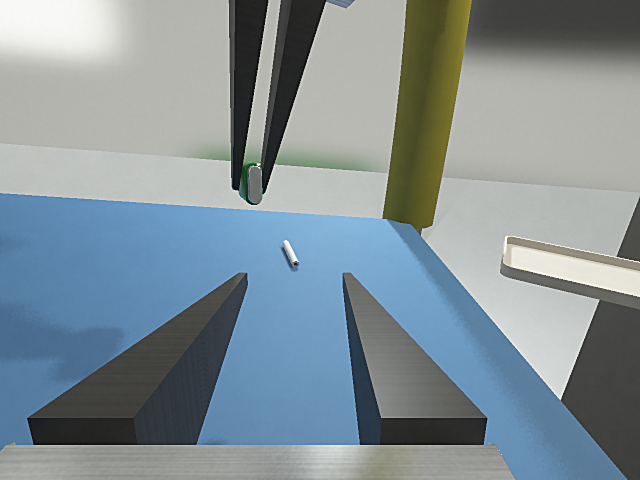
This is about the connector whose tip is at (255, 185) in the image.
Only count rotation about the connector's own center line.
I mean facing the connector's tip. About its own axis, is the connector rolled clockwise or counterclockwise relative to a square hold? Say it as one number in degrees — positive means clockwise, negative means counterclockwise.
-10
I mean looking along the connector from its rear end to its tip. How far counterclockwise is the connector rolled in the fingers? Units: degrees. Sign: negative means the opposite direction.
-10
